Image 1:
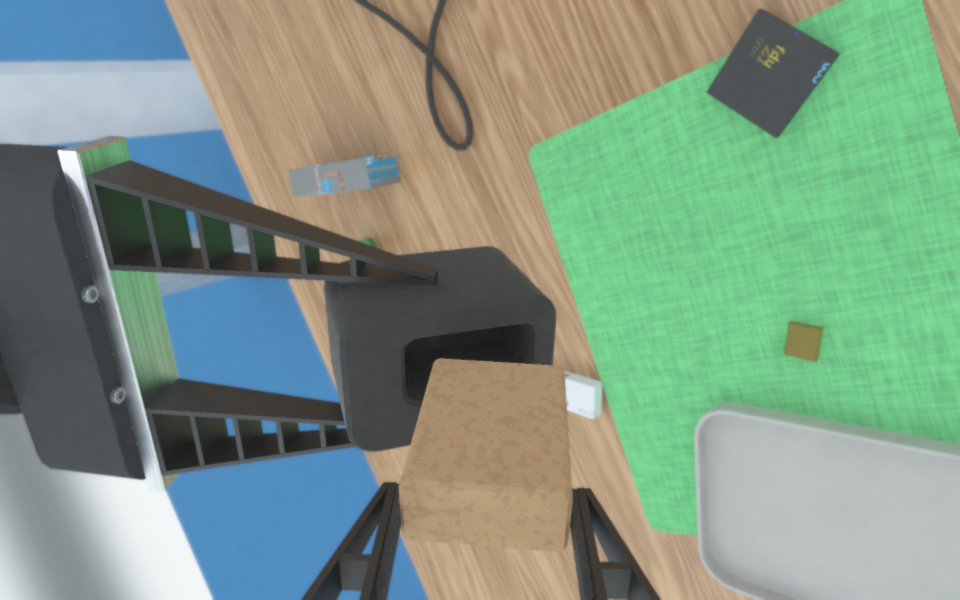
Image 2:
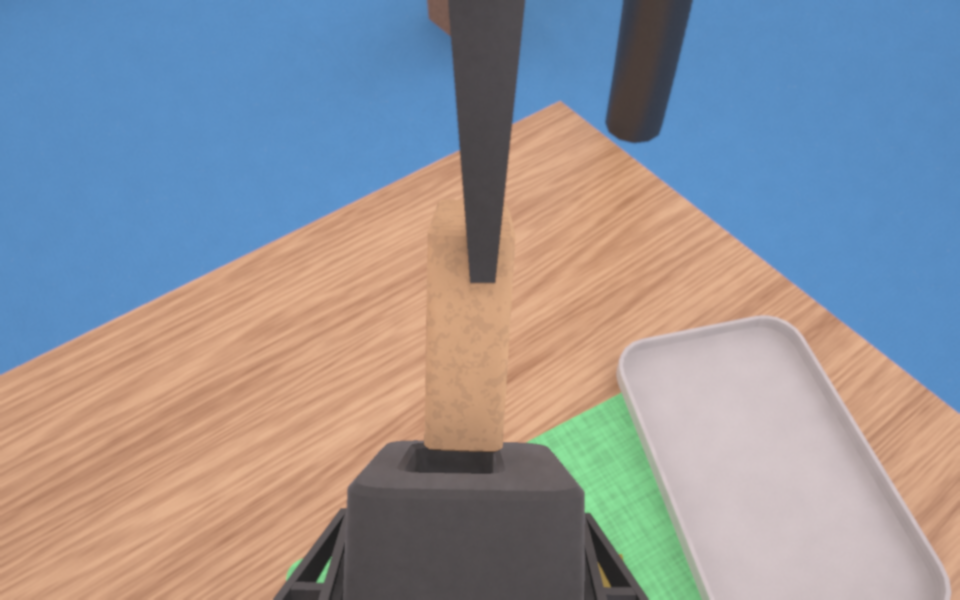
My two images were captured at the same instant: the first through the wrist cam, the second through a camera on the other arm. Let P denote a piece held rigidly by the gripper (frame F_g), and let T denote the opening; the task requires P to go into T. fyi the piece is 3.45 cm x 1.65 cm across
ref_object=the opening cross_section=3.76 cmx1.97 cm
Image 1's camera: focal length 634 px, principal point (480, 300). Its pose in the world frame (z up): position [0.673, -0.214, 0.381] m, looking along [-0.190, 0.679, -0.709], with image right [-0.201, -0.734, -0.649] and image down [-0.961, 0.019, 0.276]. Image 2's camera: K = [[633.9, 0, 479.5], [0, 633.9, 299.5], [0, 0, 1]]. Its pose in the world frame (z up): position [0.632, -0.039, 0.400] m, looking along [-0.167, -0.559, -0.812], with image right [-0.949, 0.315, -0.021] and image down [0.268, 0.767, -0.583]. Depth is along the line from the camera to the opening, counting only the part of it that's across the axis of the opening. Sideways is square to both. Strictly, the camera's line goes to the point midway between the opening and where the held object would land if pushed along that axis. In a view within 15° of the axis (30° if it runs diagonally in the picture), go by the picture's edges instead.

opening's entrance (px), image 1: (473, 364)
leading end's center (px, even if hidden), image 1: (498, 386)
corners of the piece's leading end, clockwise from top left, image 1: (436, 359), (561, 367), (557, 413), (437, 405)
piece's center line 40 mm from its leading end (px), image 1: (486, 494)
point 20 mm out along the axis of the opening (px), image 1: (497, 404)
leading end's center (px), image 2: (464, 413)
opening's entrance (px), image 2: (453, 456)
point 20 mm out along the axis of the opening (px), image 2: (455, 366)
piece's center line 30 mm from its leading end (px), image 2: (469, 290)
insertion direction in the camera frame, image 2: [-0.02, 1.00, -0.08]
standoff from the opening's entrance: 9.2 mm
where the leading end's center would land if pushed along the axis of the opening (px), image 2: (463, 453)
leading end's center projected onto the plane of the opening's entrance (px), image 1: (486, 369)

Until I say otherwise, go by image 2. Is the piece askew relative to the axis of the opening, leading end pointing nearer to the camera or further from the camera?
further

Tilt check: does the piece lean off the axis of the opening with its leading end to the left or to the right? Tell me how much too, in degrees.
left, 1°

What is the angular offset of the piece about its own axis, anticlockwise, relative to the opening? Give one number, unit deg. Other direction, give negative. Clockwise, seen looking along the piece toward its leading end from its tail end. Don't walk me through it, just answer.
0

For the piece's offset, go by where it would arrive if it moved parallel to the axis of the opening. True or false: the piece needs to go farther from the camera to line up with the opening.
False

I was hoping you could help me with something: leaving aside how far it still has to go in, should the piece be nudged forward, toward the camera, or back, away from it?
forward

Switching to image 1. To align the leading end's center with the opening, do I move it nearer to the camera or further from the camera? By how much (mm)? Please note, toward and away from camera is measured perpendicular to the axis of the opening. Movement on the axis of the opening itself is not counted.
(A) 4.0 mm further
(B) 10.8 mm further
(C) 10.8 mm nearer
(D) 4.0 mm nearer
D

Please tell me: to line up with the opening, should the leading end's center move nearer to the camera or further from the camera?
nearer
